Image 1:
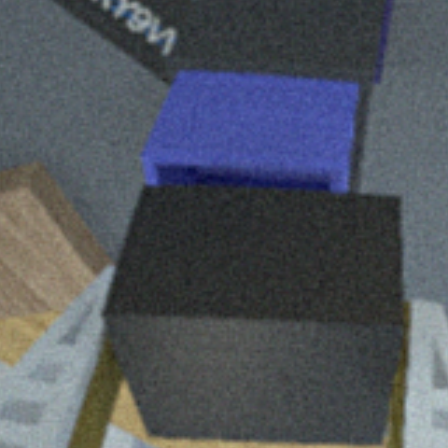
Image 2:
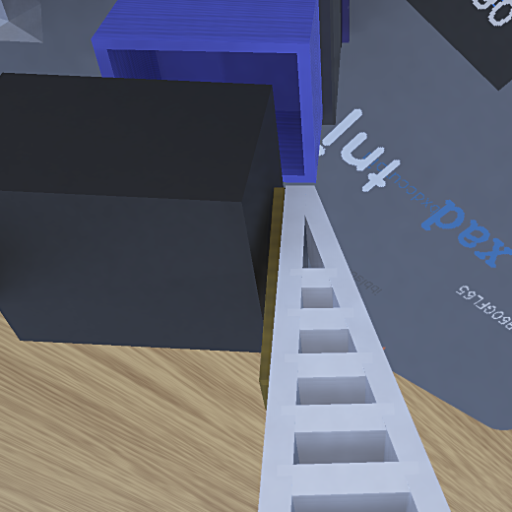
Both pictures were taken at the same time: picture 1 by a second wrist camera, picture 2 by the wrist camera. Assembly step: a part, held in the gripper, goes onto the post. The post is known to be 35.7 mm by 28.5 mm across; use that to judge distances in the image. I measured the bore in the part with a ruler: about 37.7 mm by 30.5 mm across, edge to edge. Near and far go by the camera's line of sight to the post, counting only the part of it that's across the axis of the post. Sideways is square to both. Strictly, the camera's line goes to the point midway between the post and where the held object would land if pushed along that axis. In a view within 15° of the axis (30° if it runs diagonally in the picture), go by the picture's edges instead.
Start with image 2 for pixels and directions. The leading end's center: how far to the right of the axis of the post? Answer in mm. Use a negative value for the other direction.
-5.4
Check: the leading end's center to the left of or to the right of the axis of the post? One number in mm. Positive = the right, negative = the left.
-5.4
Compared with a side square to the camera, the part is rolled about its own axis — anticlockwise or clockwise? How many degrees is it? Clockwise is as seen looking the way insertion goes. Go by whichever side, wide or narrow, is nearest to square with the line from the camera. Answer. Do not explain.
Anticlockwise, 28 deg
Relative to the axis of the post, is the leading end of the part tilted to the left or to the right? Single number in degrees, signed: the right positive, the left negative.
1
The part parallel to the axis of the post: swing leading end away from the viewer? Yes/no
Yes
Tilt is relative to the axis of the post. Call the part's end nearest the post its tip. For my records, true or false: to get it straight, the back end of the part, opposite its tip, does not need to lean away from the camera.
True
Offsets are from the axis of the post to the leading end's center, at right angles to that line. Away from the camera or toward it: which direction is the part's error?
Away from the camera.
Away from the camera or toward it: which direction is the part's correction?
Toward the camera.
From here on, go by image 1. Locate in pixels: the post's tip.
(244, 217)
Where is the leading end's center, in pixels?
(271, 261)
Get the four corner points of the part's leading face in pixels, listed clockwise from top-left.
(143, 182), (401, 194), (380, 326), (171, 317)
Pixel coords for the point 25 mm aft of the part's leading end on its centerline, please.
(257, 385)
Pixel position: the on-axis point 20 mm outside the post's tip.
(224, 307)
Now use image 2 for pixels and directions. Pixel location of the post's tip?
(213, 117)
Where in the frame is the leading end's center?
(162, 164)
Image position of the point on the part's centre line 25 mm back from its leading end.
(117, 276)
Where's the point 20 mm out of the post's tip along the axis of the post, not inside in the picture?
(191, 185)
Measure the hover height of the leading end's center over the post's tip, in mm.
11.3 mm
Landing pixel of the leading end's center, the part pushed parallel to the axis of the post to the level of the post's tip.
(176, 127)
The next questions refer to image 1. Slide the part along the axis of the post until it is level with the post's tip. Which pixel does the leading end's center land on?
(281, 212)
